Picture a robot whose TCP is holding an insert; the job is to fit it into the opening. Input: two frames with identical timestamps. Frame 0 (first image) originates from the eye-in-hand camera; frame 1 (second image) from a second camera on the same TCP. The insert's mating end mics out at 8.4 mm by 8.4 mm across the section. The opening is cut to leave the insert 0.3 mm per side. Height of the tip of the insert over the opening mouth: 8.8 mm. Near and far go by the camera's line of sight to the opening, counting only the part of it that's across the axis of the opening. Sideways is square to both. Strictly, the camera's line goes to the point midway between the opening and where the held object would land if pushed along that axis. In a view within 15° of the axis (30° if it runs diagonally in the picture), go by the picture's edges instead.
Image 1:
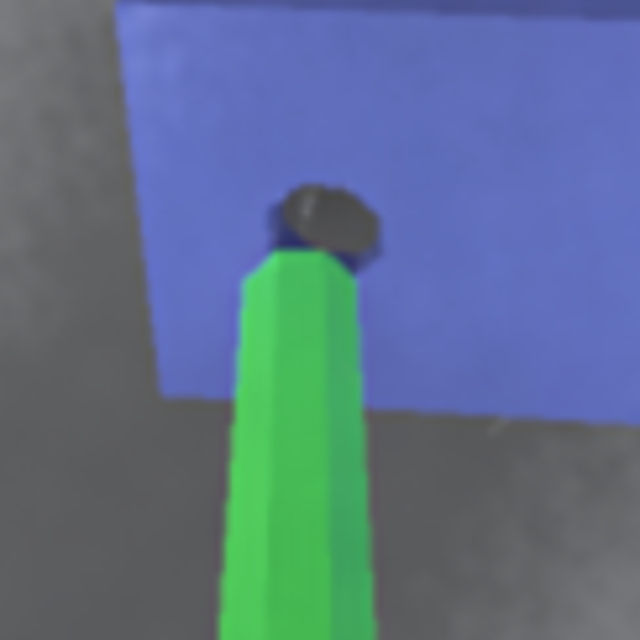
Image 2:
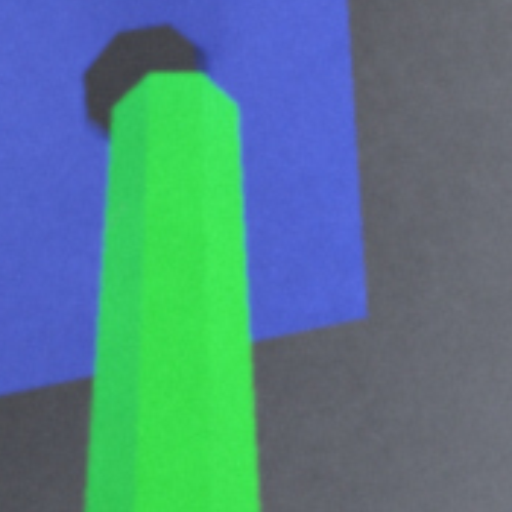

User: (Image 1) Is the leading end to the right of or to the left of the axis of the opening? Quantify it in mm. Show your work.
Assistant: Leading end at x=300, y=299, opening at x=324, y=235
Gap along the axis ≈ 8.8 mm
Pushed straight in, it lands at x=326, y=235
Its miss has a component of 1.0 px to the right
Scale that way ≈ 12.43 px/mm
Offset = 1.0 / 12.43 = 0.1 mm
Final answer: 0.1 mm right
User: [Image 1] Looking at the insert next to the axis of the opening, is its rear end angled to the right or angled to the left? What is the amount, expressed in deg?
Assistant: 10 degrees right
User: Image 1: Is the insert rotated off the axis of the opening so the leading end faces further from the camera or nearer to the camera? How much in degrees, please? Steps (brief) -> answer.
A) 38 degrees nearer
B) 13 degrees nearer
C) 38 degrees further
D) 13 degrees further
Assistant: Leading end at x=300, y=299
30 mm back along its center line: x=298, y=527
If it were straight, that would be at x=185, y=586
The difference has a component of 81.1 px nearer to the camera
At about 12.35 px/mm, that's 81.1 / 12.35 = 6.6 mm
Its rear end leans asin(6.6 / 30) = 13° that way, so its leading end points further from the camera
Final answer: D
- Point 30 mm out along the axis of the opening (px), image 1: x=222, y=489
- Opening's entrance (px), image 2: x=148, y=89
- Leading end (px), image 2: x=175, y=127
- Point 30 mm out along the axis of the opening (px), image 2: x=259, y=238
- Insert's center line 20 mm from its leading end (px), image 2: x=173, y=287
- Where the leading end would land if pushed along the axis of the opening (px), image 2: x=147, y=90
